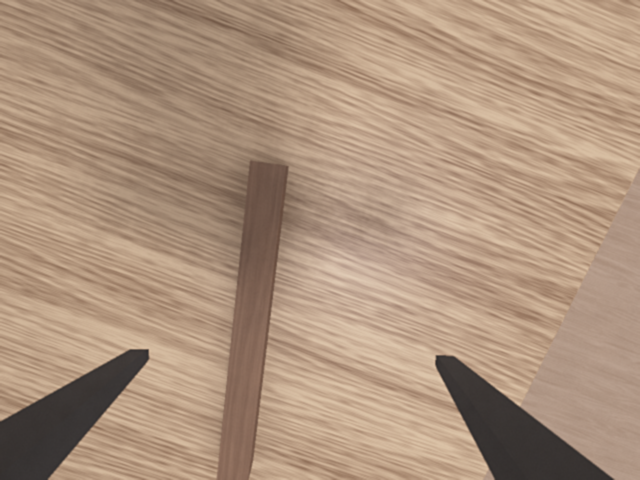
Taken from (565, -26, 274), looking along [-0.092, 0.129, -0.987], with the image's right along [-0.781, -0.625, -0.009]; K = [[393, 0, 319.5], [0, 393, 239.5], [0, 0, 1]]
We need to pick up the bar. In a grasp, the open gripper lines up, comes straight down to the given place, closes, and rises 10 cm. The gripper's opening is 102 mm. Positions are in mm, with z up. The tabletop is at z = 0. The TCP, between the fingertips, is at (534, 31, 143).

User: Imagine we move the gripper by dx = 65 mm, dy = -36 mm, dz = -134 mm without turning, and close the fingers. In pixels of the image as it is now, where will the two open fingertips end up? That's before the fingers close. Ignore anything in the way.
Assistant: (187, 166) and (340, 169)

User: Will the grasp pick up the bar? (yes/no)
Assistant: yes

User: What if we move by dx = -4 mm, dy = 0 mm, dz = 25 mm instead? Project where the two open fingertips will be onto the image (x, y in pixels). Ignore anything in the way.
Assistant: (122, 398) and (468, 405)

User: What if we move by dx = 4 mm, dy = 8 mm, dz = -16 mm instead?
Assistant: (146, 344) and (403, 349)

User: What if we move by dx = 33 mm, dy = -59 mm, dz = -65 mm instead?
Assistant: (219, 169) and (427, 173)

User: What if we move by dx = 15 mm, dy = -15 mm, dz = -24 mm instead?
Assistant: (164, 279) and (414, 284)

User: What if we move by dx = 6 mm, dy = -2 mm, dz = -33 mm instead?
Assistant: (173, 309) and (406, 313)

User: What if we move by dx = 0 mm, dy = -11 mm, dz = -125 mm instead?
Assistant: (240, 258) and (393, 261)

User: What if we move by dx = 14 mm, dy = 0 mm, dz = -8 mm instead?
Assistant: (126, 321) and (400, 327)
